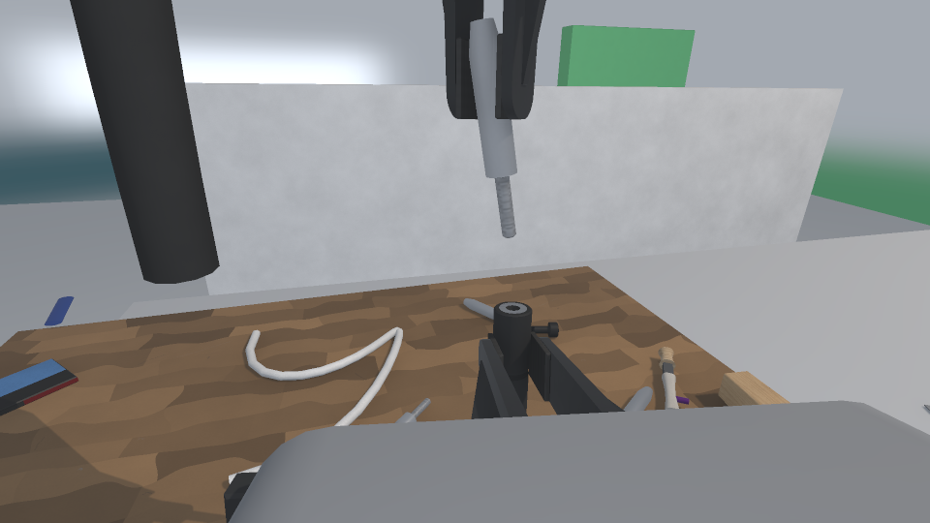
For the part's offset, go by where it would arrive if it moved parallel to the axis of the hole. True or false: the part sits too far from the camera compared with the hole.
True
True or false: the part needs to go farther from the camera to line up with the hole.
False
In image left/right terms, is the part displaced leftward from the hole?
Yes
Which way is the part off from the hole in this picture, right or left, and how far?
Left, 2 mm
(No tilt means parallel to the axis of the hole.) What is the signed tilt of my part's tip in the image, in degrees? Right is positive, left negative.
9°
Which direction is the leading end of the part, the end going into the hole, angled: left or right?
right
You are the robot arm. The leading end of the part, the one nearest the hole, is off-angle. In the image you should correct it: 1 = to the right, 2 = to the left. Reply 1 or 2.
2
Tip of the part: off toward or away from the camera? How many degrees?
Away, 6°
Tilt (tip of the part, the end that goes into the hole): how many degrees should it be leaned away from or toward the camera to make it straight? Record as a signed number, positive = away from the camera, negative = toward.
-6°
